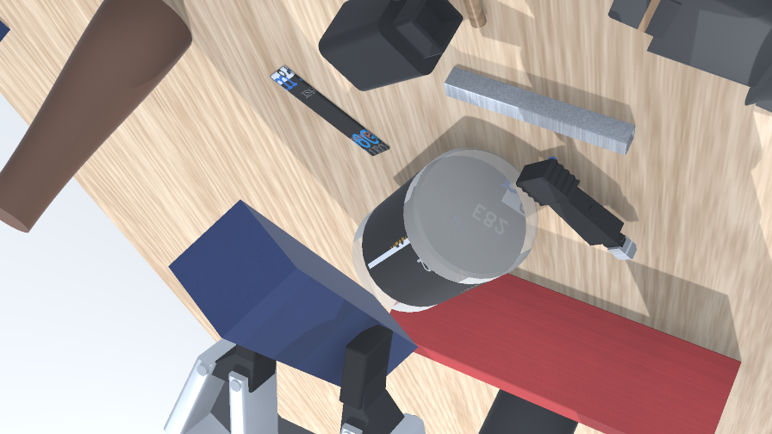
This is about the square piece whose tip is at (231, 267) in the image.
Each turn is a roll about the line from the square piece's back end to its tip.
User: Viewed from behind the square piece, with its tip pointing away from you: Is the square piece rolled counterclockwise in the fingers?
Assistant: yes
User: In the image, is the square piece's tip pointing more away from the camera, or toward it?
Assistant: toward
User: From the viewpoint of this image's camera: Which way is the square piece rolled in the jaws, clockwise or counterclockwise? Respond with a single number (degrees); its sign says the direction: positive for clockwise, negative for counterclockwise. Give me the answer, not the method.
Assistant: 26
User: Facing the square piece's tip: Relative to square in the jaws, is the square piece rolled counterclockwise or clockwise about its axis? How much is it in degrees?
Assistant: clockwise, 26°
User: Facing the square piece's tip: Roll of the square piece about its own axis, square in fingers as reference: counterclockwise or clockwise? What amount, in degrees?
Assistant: clockwise, 26°
